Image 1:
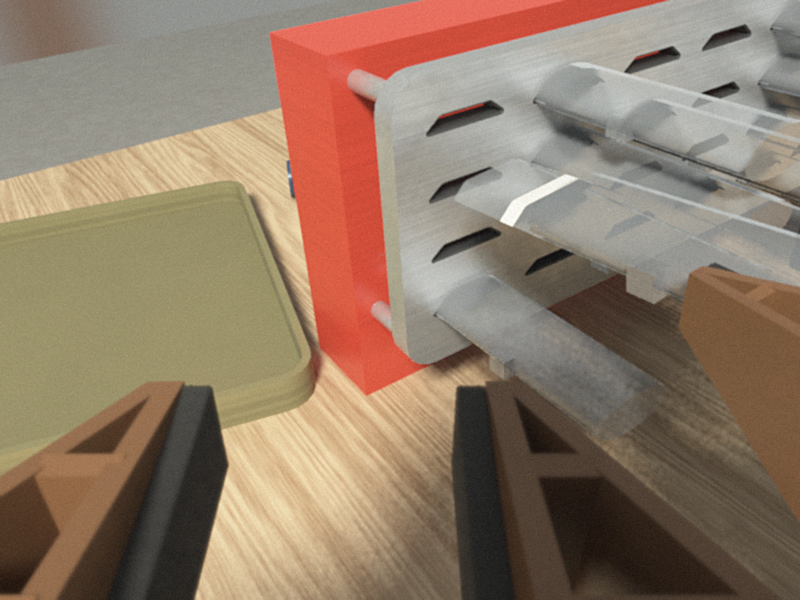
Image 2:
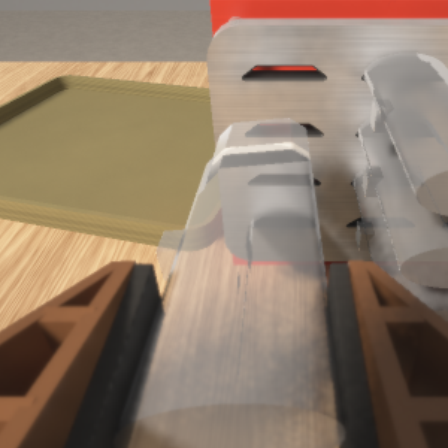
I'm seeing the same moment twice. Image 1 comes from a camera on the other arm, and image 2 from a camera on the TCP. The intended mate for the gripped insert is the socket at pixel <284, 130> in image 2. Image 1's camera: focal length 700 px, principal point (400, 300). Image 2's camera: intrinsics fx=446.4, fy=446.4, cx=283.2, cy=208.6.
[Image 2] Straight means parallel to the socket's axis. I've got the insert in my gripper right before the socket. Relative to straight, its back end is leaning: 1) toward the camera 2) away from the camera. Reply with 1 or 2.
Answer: 1
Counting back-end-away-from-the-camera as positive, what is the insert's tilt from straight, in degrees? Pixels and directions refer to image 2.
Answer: -5 degrees
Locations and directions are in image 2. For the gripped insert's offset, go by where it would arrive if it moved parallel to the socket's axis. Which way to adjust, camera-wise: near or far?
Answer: Far.
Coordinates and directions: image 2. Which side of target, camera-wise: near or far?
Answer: Near.
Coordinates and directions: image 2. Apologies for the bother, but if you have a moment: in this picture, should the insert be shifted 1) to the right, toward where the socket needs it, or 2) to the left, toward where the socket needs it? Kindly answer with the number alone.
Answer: 1
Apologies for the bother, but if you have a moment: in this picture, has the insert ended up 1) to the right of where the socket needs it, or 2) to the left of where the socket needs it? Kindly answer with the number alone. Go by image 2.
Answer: 2
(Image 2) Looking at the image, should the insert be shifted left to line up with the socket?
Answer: No
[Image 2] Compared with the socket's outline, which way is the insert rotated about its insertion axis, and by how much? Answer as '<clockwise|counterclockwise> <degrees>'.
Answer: counterclockwise 5
